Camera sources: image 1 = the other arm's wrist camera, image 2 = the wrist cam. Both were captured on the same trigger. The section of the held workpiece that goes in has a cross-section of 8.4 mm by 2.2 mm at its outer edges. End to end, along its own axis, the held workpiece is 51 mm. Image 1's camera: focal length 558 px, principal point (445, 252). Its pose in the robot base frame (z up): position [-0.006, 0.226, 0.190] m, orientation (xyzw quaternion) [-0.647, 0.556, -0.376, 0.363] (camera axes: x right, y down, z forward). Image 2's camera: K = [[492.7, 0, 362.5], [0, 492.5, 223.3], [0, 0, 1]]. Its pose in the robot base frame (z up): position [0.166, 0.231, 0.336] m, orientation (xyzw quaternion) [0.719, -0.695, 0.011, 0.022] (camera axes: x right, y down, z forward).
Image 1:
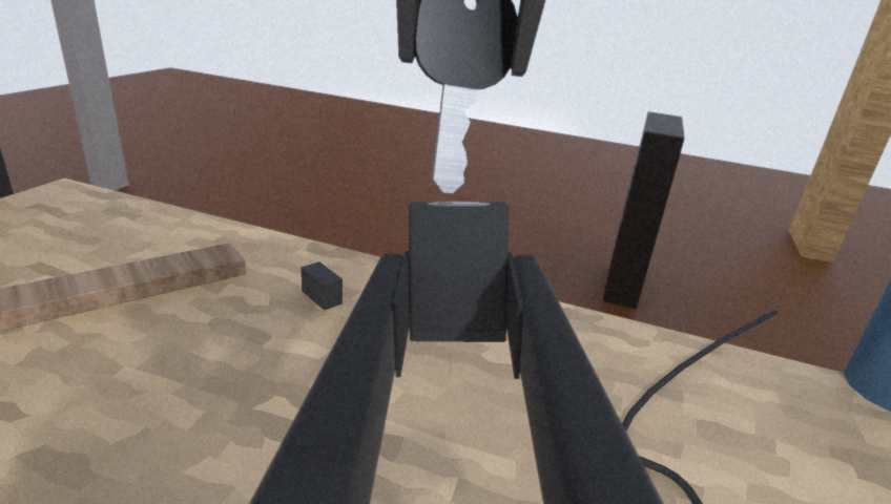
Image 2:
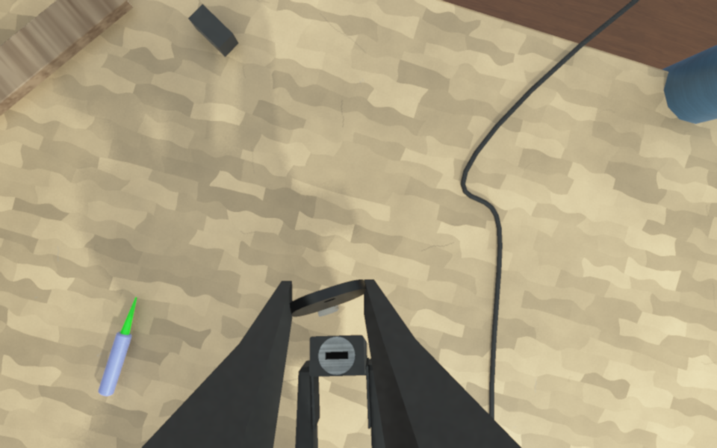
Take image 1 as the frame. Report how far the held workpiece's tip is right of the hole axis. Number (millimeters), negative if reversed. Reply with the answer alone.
-2.8

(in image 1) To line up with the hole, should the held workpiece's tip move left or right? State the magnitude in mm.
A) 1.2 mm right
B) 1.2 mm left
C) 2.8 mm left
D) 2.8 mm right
D

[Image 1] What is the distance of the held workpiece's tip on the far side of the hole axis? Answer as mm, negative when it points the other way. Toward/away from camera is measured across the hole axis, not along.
17.0

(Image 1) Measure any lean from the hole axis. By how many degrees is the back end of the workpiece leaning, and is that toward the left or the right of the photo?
6.7°, toward the right.

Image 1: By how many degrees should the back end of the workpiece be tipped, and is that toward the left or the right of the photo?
6.7°, toward the left.

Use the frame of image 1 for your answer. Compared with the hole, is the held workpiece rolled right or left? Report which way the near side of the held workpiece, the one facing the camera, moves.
right

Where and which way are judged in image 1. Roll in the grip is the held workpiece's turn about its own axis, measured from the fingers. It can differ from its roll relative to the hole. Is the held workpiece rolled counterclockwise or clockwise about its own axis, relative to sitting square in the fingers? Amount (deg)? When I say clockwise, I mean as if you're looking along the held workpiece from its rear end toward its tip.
counterclockwise, 17.1 degrees

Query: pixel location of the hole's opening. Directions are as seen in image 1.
(458, 203)

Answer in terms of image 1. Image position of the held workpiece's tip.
(447, 192)

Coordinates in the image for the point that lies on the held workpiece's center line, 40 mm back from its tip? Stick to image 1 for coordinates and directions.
(466, 28)

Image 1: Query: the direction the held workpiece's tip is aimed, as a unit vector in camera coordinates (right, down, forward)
[-0.12, 0.98, 0.17]

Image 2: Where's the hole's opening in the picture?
(336, 355)

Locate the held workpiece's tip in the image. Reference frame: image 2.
(328, 311)

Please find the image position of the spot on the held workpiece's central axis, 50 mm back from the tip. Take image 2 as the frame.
(328, 293)

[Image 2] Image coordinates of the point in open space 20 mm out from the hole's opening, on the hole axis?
(330, 353)

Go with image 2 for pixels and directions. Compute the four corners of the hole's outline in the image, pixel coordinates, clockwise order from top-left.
(325, 352), (348, 351), (348, 359), (325, 359)

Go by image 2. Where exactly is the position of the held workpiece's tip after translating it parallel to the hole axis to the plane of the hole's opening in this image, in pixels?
(328, 312)

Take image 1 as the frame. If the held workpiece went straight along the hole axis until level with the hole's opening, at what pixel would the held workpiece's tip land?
(447, 199)

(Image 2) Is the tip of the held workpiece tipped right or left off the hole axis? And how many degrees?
left, 6.7 degrees

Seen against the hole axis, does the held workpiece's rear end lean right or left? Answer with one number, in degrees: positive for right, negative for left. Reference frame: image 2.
6.7
